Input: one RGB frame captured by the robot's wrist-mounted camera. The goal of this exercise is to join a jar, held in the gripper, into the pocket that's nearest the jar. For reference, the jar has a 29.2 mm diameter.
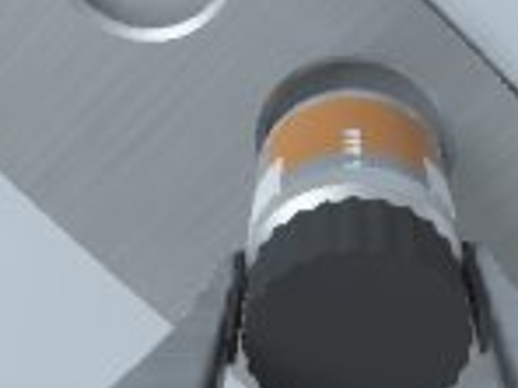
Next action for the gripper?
Swing the jar's back end 7° left, pivoting on its leading end. Then guide it straight in.
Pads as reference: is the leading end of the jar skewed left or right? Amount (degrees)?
0°
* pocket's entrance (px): (354, 148)
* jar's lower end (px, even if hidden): (350, 168)
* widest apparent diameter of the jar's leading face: 156 px
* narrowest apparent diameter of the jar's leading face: 137 px
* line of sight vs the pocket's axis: 27°
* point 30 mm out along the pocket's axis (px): (334, 243)
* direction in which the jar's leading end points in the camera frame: [0.03, -0.32, 0.95]
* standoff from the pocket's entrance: 6.9 mm
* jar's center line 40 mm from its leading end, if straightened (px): (318, 314)
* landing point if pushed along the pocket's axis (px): (354, 149)
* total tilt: 7°
